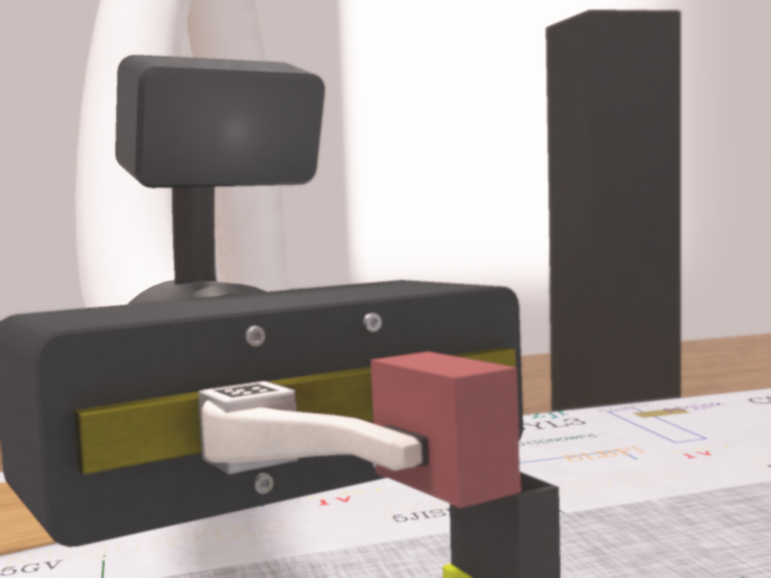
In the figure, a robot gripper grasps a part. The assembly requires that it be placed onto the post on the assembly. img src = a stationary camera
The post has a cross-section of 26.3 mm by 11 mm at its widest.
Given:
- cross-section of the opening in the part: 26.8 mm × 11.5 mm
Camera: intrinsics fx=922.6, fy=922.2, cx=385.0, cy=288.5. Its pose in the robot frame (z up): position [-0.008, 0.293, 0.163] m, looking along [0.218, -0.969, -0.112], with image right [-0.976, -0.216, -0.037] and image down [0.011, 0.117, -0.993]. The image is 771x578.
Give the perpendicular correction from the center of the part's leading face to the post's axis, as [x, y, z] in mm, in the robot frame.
[-10.4, -13.8, 0.0]
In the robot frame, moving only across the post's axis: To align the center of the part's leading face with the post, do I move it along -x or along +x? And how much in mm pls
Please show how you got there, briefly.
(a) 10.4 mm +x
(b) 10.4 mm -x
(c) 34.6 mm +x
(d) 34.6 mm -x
Move right ≈ 12.1 mm, along [-0.99, -0.13, 0.00]
Move to the far side ≈ 12.4 mm, along [0.13, -0.99, 0.00]
x: 12.1 × -0.99 + 12.4 × 0.13 = -10.4 mm
Final answer: b
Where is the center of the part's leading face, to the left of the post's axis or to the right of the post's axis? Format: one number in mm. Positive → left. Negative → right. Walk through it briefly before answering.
Bottom at (445, 483), post at (501, 475)
Gap along the axis ≈ 2.5 mm
Pushed straight on, it lands at (445, 494)
Its miss has a component of 56.2 px left
Scale that way ≈ 4.66 px/mm
Offset = 56.2 / 4.66 = 12.1 mm
Final answer: 12.1
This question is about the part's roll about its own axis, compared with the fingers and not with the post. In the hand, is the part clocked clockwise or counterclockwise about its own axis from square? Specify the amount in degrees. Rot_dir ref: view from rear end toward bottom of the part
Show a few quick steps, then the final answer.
Across its bottom, its midline runs from (414, 490) to (474, 476)
Square in the fingers, that would run from (414, 490) to (474, 476)
So it's rolled about 0°
Final answer: 0°
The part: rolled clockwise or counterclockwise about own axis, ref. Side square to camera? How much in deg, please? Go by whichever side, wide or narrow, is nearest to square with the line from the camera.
35° counterclockwise
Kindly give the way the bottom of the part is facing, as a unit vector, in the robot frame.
[-0.02, 0.03, -1.00]
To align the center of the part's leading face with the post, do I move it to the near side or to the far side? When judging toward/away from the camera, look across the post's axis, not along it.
far side
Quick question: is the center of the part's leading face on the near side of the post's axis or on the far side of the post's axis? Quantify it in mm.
12.4 mm to the near side
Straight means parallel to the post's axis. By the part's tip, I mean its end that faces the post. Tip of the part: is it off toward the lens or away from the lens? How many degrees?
Toward the lens, 2°
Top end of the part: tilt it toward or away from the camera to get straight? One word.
toward
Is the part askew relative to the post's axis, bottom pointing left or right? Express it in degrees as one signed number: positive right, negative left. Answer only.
1
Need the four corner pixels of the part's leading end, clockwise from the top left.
(376, 474), (433, 461), (520, 493), (459, 508)
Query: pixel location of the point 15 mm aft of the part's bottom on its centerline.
(442, 412)
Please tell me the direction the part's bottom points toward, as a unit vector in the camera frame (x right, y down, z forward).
[0.05, 1.00, 0.08]
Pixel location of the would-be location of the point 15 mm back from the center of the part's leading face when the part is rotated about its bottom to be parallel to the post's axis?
(443, 413)
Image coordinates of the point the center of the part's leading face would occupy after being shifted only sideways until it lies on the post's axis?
(501, 464)
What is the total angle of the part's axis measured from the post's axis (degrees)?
2
